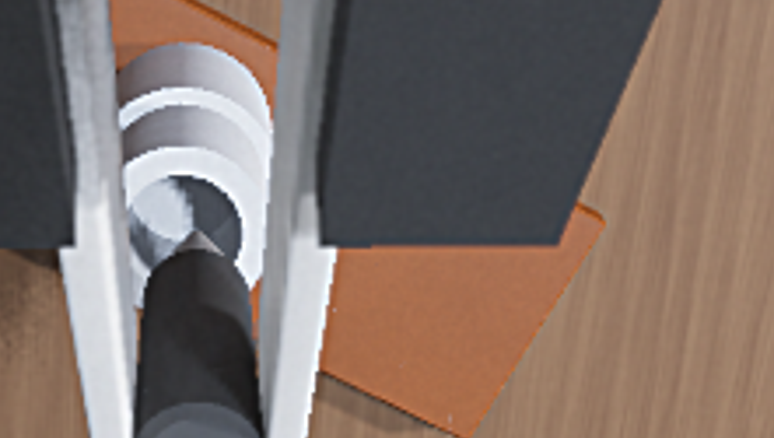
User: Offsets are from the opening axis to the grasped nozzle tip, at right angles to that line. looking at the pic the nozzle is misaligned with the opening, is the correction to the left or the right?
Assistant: to the left
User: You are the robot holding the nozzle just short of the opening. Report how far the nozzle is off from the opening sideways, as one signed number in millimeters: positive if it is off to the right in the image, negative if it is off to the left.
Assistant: +1.6 mm
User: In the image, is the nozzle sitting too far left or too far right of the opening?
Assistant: Right
